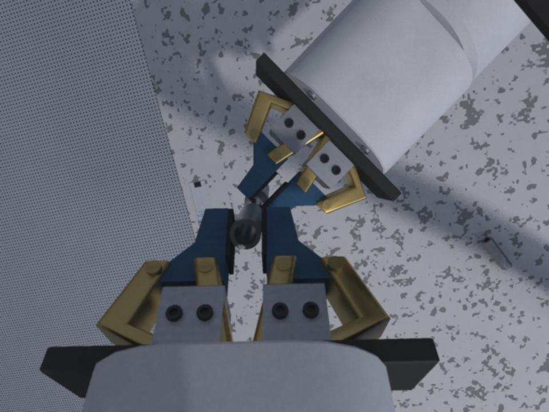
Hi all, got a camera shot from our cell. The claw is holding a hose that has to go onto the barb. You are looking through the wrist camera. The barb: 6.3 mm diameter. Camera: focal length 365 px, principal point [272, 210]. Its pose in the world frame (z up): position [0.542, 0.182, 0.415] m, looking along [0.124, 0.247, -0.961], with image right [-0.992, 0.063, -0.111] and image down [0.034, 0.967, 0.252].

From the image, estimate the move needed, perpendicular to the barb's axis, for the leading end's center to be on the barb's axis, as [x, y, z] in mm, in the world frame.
[0.2, 0.8, 0.1]
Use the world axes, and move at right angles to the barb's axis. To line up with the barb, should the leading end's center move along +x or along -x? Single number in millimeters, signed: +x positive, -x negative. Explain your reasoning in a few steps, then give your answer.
Move right ≈ -0.1 mm, along [-0.99, 0.06, -0.12]
Move toward the bottom of the picture ≈ 0.9 mm, along [0.05, 0.99, 0.11]
x: -0.1 × -0.99 + 0.9 × 0.05 = 0.1 mm
So: +0.1
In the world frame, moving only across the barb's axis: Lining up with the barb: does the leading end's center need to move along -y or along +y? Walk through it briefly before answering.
Move right ≈ -0.1 mm, along [-0.99, 0.06, -0.12]
Move toward the bottom of the picture ≈ 0.9 mm, along [0.05, 0.99, 0.11]
y: -0.1 × 0.06 + 0.9 × 0.99 = 0.9 mm
So: +y
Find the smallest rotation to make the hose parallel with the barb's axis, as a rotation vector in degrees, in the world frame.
[0, 0, 0]
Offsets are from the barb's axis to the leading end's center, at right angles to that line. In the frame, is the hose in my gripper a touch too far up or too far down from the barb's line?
up
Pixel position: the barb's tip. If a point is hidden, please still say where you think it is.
[254, 208]
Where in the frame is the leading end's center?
[251, 215]
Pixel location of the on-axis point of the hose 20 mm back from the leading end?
[248, 224]
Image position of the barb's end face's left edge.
[249, 208]
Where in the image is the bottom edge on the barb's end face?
[254, 213]
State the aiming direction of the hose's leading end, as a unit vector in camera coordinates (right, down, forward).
[-0.01, -0.15, 0.99]
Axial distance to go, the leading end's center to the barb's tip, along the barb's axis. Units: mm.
Hard to tell from nearly end-on: about 21 to 40 mm. A side view would help.
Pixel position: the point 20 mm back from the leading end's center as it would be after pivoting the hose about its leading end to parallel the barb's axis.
[248, 224]
